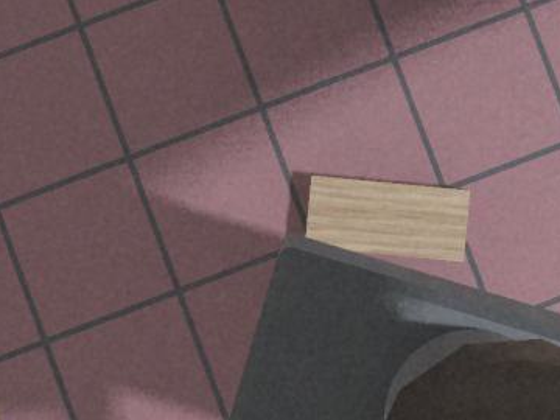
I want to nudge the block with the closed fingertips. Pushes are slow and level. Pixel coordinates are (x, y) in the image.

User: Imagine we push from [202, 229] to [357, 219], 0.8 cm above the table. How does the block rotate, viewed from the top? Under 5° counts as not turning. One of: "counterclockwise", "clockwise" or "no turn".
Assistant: no turn
